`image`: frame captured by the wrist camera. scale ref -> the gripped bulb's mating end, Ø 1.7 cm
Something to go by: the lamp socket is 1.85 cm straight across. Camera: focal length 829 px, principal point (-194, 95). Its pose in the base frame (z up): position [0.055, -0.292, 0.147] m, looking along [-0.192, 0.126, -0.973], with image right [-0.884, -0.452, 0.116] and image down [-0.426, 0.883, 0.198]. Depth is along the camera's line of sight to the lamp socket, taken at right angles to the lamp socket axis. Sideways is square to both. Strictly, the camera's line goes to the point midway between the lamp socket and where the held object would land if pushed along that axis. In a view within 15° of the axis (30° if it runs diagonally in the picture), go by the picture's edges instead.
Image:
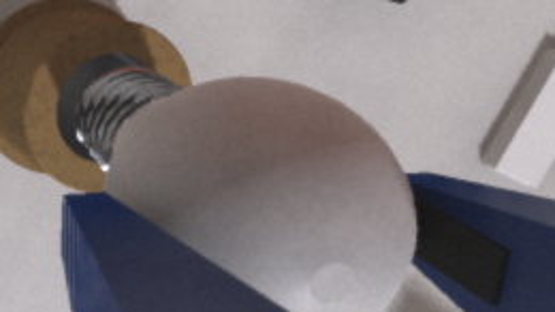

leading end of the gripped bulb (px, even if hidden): (124, 114)
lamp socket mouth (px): (110, 109)
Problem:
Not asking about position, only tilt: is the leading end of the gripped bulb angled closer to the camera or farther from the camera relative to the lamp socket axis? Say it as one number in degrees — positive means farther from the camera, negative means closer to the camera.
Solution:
2
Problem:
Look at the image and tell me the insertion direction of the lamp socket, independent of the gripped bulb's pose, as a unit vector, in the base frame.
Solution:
[0.00, 0.00, -1.00]
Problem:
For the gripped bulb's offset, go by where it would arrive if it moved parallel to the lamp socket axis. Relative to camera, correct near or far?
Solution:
Near
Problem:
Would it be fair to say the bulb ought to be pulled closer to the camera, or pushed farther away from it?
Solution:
pulled
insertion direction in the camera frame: [-0.12, -0.20, 0.97]
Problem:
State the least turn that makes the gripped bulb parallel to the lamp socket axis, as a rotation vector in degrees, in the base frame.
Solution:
[7, -2, 0]
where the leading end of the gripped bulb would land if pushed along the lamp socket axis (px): (116, 110)
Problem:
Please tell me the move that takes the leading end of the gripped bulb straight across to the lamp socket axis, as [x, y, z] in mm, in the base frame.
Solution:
[1.1, 0.2, 0.0]
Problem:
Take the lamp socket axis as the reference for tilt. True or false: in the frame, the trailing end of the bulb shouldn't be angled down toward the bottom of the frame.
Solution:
True
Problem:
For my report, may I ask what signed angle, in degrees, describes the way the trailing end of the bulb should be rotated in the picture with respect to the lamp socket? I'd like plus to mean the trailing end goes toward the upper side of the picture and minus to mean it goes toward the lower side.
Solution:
+7°
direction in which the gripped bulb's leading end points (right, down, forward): [-0.03, -0.30, 0.95]
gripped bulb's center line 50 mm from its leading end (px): (314, 268)
